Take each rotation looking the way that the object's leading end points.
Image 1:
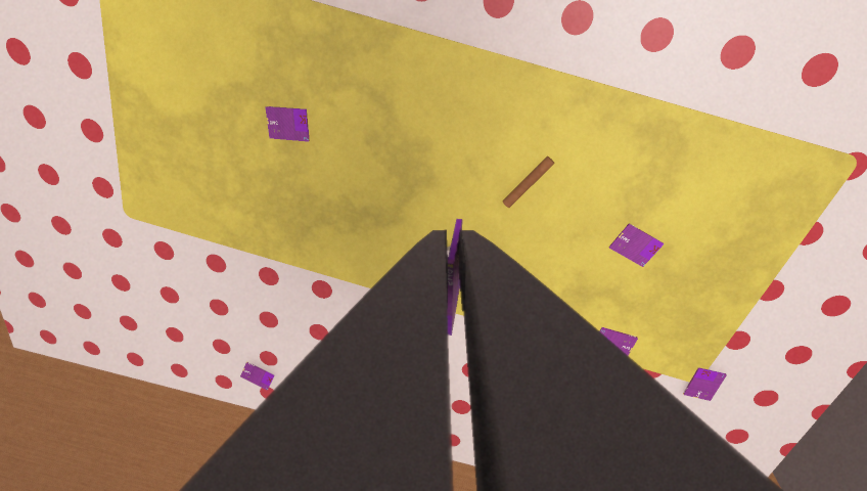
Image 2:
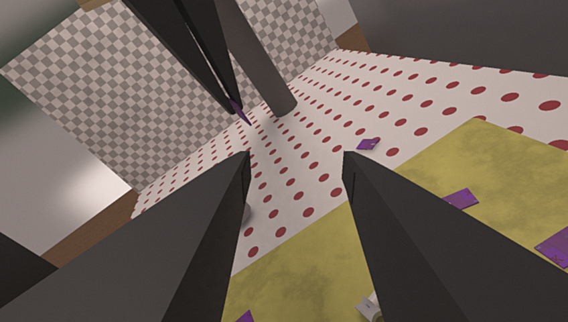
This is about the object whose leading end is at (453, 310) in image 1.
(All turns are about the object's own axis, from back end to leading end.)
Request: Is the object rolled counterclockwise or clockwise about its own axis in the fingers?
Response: clockwise
